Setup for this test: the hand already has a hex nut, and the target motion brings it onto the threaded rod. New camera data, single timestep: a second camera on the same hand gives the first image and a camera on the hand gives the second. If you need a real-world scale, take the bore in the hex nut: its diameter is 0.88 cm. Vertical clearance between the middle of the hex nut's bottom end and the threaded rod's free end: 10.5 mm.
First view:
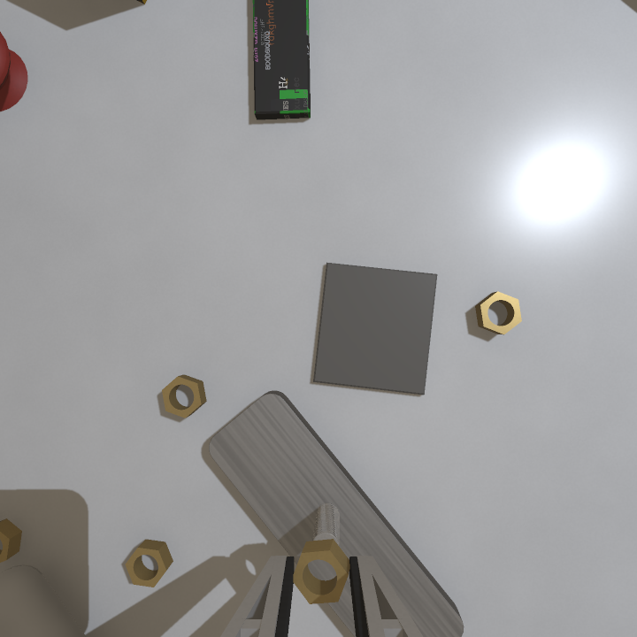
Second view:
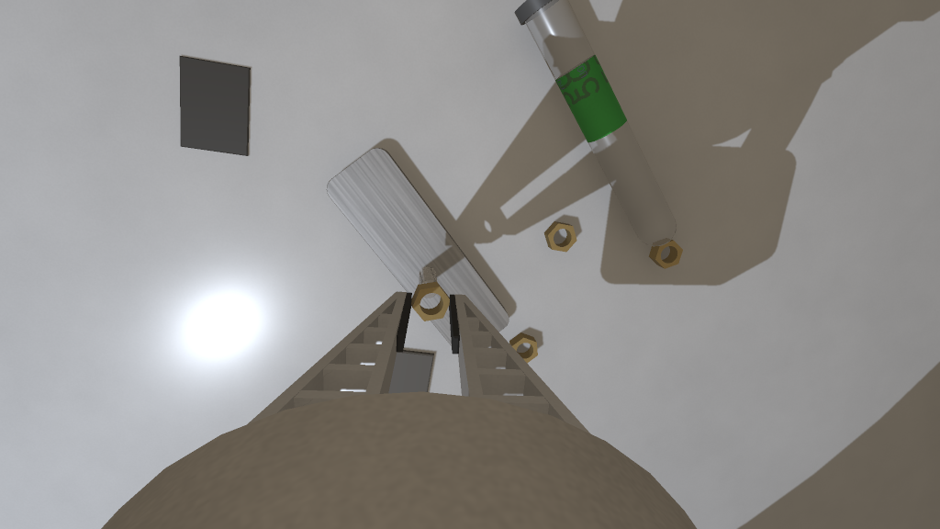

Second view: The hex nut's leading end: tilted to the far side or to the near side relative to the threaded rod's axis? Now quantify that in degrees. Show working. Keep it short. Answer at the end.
Leading end at [429, 298]
10 mm back along its center line: [433, 307]
If it were straight, that would be at [430, 307]
The difference has a component of 0.3 px to the far side
At about 2.55 px/mm, that's 0.3 / 2.55 = 0.1 mm
Its tail end leans asin(0.1 / 10) = 1° that way, so its leading end points to the near side
Answer: Near side, 1 degree
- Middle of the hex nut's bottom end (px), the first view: [323, 563]
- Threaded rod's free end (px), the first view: [325, 546]
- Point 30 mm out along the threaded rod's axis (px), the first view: [320, 608]
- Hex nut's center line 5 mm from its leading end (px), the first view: [320, 573]
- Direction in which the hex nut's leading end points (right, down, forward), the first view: [0.16, 0.02, 0.99]
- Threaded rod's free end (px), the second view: [428, 289]
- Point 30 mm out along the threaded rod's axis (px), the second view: [430, 316]
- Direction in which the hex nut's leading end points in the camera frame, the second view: [-0.22, -0.26, 0.94]
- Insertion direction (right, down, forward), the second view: [-0.12, -0.26, 0.96]
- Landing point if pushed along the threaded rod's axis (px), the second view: [428, 289]
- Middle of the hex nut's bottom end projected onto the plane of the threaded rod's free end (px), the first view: [325, 545]

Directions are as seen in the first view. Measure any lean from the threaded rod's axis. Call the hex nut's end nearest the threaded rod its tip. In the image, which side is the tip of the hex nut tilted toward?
Right

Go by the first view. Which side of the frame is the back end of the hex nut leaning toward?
Left
